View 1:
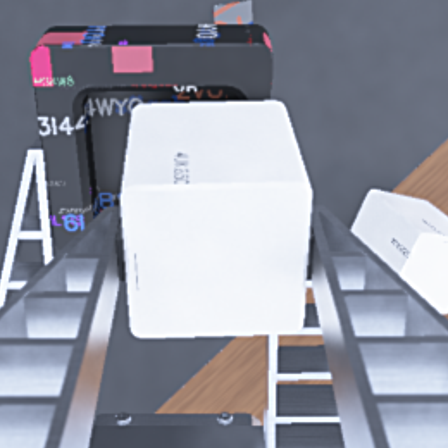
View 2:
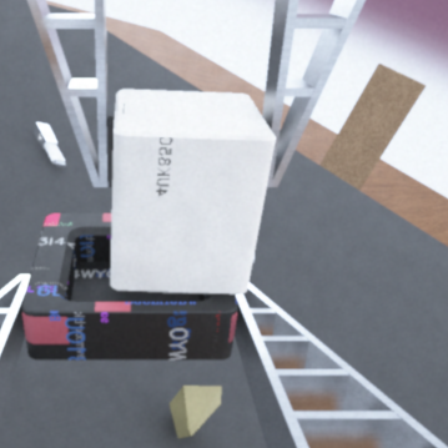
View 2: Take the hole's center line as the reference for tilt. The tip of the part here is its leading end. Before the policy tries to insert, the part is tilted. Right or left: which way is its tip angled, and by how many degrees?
Left, 2 degrees

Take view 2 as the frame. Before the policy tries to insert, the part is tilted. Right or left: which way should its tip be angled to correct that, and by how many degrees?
Right, 2 degrees

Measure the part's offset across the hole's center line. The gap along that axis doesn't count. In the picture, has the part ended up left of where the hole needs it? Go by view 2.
No
